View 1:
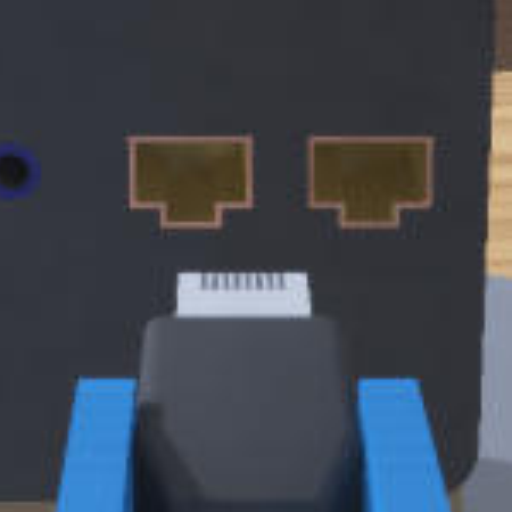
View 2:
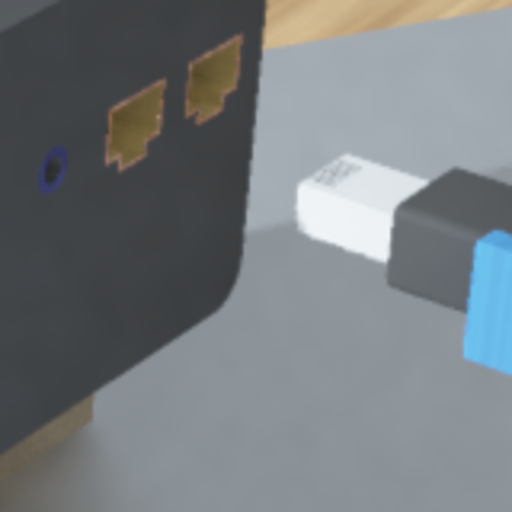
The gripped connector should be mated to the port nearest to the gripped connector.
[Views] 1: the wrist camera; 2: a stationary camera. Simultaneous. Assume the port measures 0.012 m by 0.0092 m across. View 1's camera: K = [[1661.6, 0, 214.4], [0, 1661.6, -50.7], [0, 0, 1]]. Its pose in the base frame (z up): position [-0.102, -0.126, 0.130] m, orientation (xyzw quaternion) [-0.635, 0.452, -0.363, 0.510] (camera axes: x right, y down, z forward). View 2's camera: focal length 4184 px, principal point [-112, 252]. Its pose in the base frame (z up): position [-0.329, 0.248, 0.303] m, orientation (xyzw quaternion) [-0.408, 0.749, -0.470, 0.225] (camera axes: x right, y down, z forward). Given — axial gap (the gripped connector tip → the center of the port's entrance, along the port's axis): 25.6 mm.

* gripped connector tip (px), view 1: [242, 305]
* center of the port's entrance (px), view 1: [190, 171]
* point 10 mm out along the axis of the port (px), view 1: [189, 206]
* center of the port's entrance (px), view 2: [135, 121]
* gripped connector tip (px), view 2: [319, 191]
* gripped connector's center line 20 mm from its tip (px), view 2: [454, 236]
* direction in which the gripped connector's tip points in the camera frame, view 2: [-0.80, -0.30, 0.52]
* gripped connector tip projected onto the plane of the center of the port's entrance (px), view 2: [153, 134]
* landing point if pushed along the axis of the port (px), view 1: [238, 204]
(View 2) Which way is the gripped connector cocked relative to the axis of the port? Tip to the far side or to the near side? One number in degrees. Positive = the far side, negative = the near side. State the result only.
1
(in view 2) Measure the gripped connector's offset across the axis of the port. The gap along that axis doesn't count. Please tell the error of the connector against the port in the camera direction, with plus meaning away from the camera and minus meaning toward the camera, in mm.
+6.2 mm
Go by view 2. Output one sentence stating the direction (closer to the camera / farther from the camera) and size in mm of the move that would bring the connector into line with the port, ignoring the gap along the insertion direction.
Move it 6.2 mm closer to the camera.
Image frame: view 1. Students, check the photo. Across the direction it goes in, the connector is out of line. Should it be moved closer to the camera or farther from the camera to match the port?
Closer
